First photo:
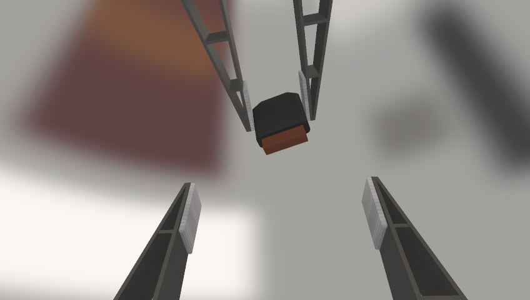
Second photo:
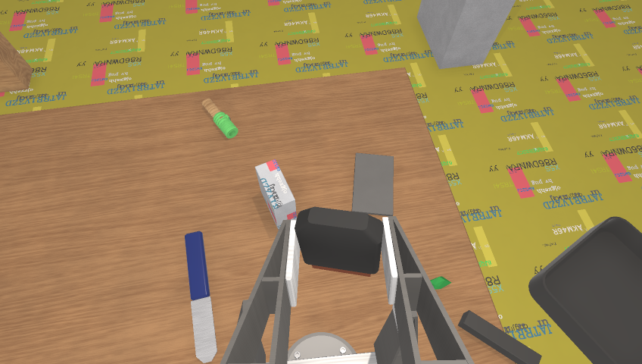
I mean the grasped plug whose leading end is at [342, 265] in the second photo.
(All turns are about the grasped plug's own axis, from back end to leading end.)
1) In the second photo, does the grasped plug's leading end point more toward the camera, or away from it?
Away

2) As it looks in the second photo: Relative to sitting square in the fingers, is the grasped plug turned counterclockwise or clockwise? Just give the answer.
Clockwise

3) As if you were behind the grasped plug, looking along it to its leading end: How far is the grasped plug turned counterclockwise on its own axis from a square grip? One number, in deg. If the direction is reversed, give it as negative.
-11.4

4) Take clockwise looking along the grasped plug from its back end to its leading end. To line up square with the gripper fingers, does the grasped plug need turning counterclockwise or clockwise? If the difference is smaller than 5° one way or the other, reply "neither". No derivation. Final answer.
Counterclockwise
